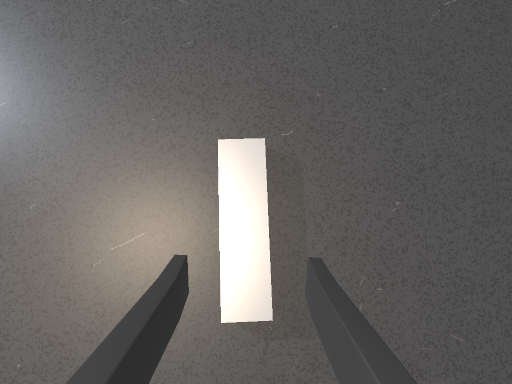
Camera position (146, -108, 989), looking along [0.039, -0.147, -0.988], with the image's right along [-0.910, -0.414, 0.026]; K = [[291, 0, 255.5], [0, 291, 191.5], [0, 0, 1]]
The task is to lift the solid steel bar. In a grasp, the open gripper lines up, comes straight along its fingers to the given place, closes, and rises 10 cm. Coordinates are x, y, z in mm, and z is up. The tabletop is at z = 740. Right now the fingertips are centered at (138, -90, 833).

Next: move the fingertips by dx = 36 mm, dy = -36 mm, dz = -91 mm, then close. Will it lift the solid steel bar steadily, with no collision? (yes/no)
no
